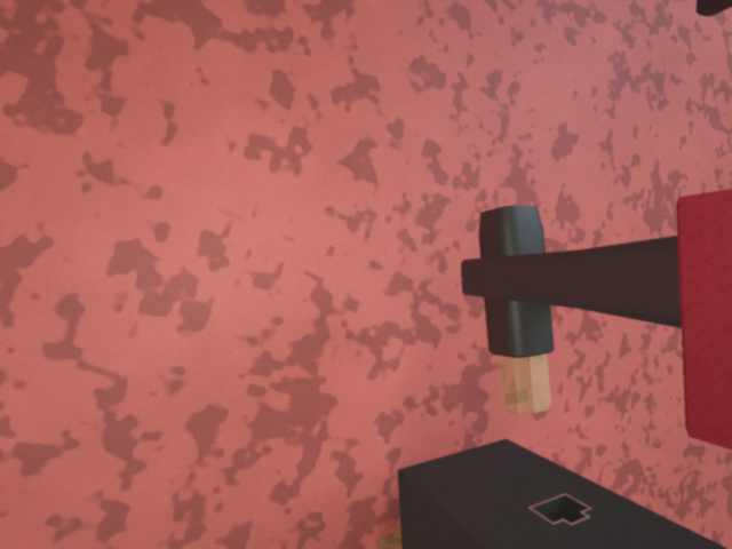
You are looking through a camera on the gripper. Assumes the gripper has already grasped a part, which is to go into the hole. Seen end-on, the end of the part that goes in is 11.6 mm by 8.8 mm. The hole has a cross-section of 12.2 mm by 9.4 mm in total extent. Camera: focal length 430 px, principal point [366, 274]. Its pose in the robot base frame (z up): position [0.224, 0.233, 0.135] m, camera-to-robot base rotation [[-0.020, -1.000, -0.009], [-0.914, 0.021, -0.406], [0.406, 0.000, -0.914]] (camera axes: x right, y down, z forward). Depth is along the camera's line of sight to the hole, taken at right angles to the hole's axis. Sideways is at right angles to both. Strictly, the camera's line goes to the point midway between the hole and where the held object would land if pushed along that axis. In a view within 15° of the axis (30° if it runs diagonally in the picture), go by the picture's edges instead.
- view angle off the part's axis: 74°

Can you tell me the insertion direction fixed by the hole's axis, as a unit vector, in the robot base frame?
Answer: [-1.00, -0.05, 0.00]
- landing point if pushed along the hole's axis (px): [530, 491]
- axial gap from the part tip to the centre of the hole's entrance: 23.2 mm

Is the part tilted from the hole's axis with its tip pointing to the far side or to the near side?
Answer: near side
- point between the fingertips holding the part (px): [496, 274]
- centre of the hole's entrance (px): [559, 508]

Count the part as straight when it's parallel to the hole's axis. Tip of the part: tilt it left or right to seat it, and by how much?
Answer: Left by 2°
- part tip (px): [526, 407]

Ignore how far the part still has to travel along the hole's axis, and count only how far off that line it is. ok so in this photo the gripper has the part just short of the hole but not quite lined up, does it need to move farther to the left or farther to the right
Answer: farther to the right

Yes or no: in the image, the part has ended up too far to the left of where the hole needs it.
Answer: Yes

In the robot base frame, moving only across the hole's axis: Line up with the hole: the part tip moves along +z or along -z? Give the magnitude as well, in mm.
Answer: 9.4 mm +z

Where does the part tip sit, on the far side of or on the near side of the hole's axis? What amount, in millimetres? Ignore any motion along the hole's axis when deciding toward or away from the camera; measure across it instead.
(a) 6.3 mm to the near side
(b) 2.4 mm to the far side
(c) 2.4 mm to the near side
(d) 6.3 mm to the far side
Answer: d

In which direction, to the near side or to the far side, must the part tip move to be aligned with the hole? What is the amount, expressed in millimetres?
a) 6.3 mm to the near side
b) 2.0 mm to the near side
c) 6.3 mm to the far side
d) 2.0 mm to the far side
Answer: a
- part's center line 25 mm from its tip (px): [517, 315]
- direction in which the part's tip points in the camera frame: [0.08, 1.00, -0.03]
